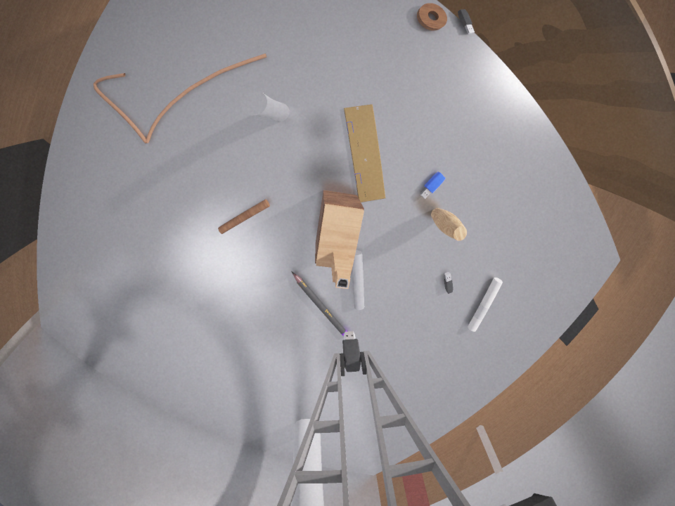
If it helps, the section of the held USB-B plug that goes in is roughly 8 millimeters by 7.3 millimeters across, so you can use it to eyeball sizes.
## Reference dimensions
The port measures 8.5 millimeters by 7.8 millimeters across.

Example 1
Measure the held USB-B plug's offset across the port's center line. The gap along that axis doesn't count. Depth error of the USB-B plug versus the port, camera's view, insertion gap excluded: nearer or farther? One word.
nearer

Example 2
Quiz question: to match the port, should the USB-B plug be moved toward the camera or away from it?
Away from it

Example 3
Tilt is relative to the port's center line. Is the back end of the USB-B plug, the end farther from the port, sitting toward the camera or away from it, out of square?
Toward the camera

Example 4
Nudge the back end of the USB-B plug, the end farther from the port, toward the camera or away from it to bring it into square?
Away from it

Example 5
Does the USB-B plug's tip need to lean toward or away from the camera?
It needs to lean toward the camera.
